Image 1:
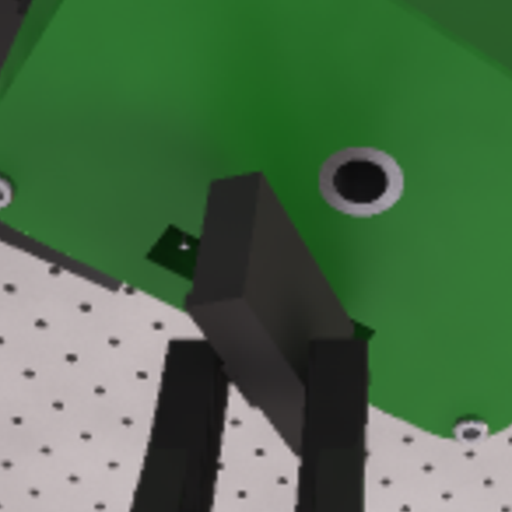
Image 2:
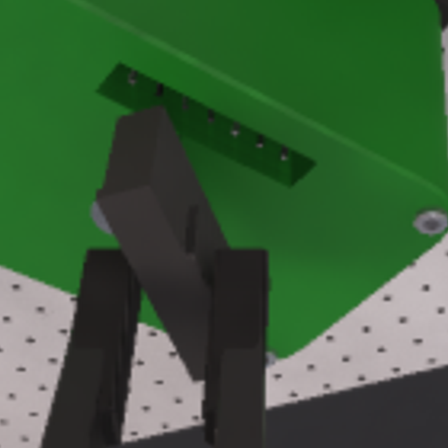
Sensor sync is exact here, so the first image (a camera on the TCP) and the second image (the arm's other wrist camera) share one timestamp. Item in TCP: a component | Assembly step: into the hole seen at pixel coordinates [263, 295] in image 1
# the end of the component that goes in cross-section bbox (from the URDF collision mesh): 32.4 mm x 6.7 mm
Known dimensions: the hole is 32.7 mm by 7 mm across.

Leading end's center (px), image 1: (286, 255)
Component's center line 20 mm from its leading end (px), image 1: (271, 384)
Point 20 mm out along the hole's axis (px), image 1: (250, 399)
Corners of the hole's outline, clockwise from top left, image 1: (170, 223), (376, 331), (348, 361), (144, 257)
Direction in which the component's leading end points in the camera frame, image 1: [0.01, -0.78, 0.62]
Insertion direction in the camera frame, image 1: [-0.03, -0.64, 0.77]
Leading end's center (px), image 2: (183, 199)
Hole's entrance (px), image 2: (209, 128)
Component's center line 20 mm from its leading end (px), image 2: (172, 290)
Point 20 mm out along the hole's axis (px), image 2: (197, 238)
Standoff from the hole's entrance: 4.2 mm
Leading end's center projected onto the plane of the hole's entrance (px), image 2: (186, 177)
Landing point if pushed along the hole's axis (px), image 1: (289, 235)
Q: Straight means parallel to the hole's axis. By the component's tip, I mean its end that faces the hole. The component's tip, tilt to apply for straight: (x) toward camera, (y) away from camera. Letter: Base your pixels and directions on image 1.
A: y
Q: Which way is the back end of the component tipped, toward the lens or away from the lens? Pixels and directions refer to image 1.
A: Away from the lens
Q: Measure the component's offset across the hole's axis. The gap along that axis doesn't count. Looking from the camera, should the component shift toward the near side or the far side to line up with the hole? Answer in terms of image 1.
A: Far side
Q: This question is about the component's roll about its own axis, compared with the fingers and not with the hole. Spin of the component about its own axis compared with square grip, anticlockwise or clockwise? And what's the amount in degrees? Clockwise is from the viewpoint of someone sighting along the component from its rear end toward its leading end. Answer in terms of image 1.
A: Anticlockwise, 18 degrees
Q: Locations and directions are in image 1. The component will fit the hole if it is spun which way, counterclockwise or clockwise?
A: counterclockwise
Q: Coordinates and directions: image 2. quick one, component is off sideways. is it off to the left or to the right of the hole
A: to the left
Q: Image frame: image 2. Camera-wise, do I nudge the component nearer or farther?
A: nearer
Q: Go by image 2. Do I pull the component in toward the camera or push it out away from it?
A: Pull it in toward the camera, 10.9 mm.
